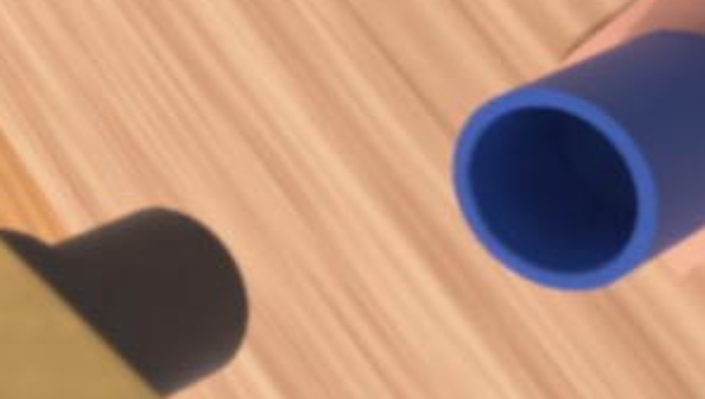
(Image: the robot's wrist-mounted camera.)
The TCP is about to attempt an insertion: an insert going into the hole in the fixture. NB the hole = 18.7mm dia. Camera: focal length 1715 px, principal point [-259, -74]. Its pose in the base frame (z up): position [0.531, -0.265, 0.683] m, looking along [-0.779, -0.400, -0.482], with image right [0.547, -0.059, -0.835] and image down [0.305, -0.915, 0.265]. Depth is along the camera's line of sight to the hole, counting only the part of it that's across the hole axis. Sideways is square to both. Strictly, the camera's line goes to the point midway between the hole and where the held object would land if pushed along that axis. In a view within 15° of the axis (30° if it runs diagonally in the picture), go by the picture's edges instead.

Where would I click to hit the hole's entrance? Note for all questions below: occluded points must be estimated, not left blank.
[549, 189]
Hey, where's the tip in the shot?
[177, 289]
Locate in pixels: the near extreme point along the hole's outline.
[621, 156]
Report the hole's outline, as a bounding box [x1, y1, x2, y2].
[468, 106, 636, 272]
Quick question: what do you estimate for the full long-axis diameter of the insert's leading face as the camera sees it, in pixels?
172
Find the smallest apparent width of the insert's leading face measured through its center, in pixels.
125
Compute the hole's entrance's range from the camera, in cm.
20.9 cm
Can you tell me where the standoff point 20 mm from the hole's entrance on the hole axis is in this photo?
[453, 239]
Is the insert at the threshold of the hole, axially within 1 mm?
no
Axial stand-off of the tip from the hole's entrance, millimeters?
52.6 mm
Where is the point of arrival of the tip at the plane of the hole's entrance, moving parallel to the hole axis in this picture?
[467, 156]
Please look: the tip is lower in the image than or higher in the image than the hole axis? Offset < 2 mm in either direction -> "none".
higher
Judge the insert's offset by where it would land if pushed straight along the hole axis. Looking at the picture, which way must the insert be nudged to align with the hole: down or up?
Down
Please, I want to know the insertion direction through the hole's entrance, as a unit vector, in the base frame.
[-0.09, -0.14, -0.99]
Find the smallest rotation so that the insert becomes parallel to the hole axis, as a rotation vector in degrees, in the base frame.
[2, -2, 0]
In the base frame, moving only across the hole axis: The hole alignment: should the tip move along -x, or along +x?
+x
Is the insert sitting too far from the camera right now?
Yes
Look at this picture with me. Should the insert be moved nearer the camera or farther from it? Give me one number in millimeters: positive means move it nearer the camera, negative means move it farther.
+6.6 mm
